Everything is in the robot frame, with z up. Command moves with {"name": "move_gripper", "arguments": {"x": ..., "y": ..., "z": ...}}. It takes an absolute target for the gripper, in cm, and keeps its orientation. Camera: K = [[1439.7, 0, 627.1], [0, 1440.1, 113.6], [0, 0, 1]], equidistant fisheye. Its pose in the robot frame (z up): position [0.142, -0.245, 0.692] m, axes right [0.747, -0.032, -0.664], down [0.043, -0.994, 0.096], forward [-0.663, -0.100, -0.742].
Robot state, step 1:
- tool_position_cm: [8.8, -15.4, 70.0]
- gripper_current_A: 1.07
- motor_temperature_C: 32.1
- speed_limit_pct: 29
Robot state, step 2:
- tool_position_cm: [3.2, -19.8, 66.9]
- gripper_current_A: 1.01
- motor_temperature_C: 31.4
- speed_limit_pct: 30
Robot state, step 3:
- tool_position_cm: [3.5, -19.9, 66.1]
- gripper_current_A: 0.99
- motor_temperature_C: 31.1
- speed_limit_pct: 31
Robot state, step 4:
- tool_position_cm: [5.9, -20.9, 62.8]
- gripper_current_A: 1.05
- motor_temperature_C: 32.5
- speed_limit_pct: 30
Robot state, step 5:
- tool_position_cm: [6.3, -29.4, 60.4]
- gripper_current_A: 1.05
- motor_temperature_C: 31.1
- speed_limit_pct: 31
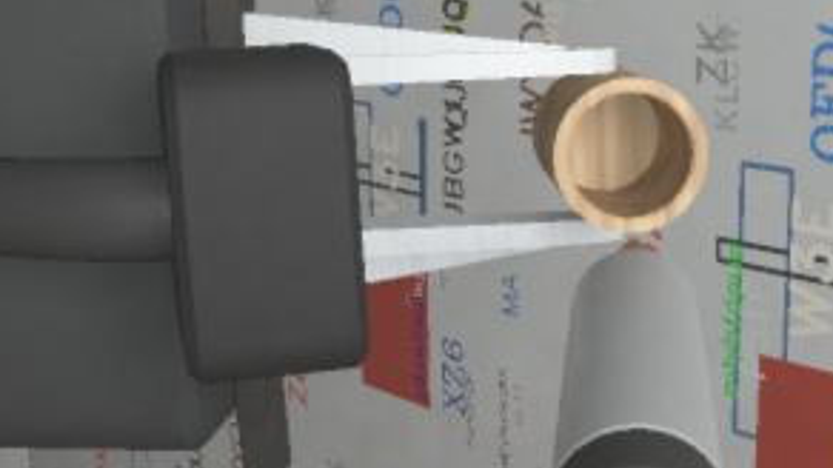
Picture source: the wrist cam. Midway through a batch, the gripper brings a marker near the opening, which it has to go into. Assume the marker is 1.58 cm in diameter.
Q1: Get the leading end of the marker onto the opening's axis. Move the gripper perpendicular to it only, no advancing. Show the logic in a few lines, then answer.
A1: Now at [6.3, -29.4, 60.4]
Move by [0.1, 1.2, -0.1]
x: 6.3 + 0.1 = 6.4
y: -29.4 + 1.2 = -28.2
z: 60.4 - 0.1 = 60.3
Final answer: {"name": "move_gripper", "arguments": {"x": 6.4, "y": -28.2, "z": 60.3}}
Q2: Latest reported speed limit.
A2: 31%
